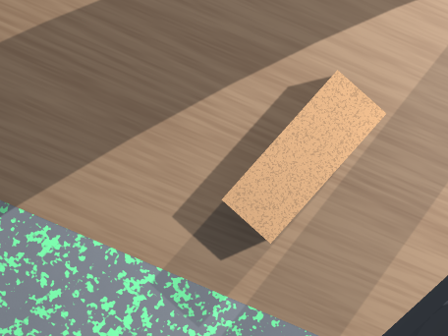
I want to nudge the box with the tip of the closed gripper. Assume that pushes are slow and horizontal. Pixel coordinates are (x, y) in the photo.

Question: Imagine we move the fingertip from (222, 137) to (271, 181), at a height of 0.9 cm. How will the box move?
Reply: It slides, and turns counterclockwise by about 20° (seen from above).
